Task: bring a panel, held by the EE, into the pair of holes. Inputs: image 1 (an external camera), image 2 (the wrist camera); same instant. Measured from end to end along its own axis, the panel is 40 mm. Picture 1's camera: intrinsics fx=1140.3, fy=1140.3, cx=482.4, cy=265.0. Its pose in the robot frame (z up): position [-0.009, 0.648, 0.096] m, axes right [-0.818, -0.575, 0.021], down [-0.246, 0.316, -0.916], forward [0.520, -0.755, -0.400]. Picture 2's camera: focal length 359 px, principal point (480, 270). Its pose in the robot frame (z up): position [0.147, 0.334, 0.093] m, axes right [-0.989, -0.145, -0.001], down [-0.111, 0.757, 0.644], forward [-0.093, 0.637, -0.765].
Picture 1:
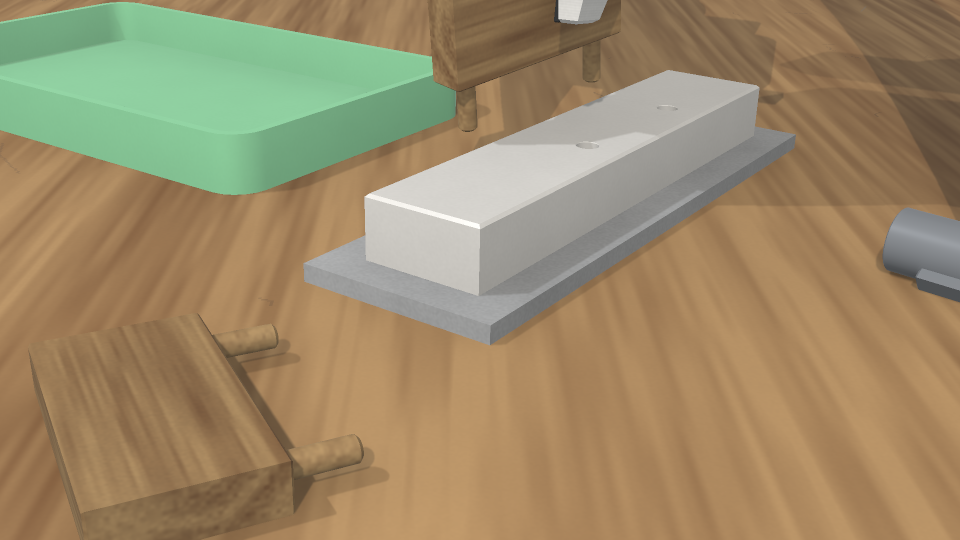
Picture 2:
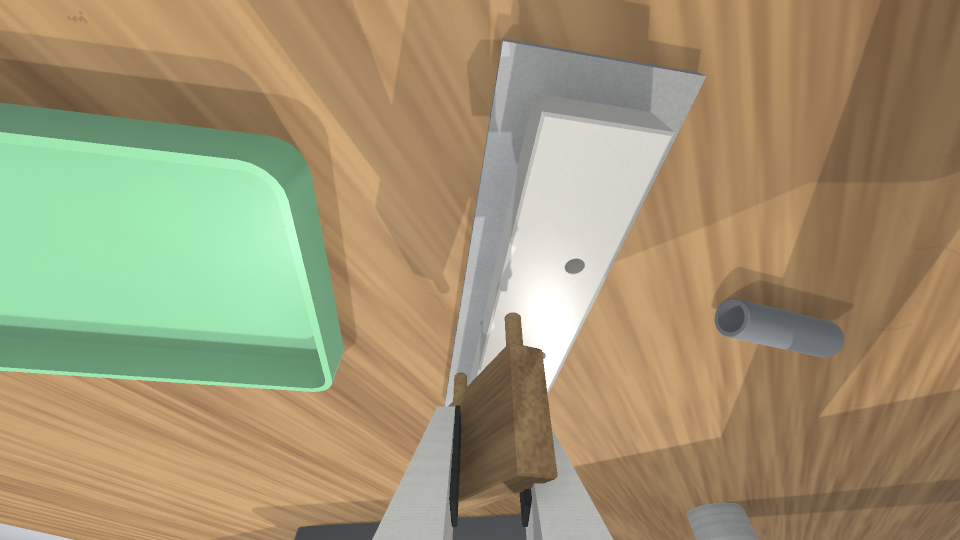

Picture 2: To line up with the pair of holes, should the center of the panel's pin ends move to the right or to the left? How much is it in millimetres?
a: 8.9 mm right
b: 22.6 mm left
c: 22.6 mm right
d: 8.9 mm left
c

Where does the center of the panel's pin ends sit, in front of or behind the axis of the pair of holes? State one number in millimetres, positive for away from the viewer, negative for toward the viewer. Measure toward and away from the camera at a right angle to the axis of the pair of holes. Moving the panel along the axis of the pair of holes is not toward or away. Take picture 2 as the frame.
6.6

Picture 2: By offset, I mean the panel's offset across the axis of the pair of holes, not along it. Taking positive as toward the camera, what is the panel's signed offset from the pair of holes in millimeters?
-6.6 mm

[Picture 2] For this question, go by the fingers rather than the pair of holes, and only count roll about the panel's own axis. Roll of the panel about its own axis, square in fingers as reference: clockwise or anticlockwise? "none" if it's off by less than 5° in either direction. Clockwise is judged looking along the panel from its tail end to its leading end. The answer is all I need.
Clockwise

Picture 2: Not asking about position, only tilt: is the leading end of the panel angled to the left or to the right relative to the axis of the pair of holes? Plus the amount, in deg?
Right, 1°

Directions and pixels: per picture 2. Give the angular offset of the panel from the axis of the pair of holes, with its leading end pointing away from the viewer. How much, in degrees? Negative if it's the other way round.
-9

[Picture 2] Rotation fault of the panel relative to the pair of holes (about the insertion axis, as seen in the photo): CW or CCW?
CW

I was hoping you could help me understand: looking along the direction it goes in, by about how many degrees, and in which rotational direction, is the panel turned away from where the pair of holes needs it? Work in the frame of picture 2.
15° clockwise
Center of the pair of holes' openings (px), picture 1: (629, 125)
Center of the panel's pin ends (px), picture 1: (532, 103)
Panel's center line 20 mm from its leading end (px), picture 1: (530, 22)
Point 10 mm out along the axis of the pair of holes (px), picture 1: (632, 84)
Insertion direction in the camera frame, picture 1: [-0.02, 0.92, 0.40]
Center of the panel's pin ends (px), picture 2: (483, 348)
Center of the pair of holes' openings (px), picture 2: (554, 316)
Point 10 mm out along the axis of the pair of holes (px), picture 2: (559, 342)
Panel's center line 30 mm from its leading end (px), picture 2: (484, 453)
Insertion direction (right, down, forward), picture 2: [0.00, -0.64, 0.77]
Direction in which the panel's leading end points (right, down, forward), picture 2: [0.00, -0.75, 0.66]
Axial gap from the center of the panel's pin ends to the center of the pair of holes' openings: 4.6 mm
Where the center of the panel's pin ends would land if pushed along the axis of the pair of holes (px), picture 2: (483, 337)
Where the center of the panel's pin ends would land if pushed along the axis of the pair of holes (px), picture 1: (531, 122)

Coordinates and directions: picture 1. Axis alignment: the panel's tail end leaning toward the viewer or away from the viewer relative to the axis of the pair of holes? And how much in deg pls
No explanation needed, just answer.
Toward, 8°

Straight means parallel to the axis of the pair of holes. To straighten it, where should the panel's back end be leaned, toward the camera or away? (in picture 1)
It should be leaned away from the camera.
